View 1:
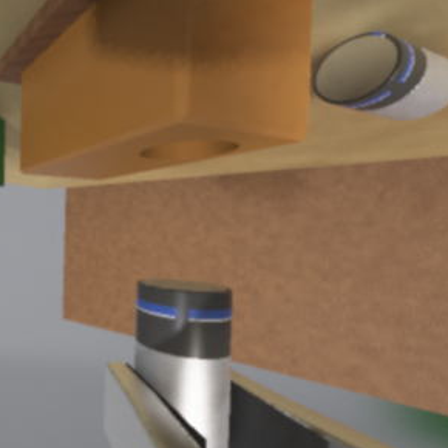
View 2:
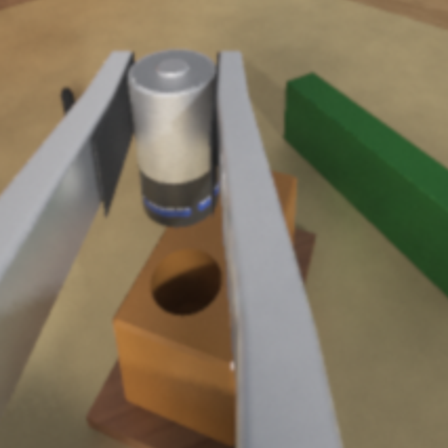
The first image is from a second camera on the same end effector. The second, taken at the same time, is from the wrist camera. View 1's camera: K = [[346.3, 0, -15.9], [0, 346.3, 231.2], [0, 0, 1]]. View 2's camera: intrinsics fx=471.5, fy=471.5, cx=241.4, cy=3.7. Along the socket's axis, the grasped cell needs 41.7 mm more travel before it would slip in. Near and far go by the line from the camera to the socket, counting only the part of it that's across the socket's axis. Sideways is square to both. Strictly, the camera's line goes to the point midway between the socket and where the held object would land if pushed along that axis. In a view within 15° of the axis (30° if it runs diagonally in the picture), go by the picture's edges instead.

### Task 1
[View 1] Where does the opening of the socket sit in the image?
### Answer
(186, 151)

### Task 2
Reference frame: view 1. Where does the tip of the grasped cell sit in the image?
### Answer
(182, 284)

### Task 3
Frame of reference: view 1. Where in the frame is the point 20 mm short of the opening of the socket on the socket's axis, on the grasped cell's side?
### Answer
(184, 215)

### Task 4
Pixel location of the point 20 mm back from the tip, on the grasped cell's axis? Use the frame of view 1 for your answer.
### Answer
(180, 348)

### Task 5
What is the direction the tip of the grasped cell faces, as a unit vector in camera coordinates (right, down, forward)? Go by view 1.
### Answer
[0.02, -1.00, -0.01]

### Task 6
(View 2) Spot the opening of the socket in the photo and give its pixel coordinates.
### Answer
(186, 280)

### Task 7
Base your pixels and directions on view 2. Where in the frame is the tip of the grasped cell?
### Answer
(181, 196)

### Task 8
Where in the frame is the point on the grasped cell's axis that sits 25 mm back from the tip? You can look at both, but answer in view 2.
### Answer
(177, 137)

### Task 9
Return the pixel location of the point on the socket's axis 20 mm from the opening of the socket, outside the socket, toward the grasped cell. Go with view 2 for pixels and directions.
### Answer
(183, 242)

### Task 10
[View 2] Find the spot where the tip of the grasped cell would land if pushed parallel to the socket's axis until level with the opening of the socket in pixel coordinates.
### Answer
(187, 280)

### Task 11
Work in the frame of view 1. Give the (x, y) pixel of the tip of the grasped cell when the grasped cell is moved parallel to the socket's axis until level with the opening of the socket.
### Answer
(185, 151)
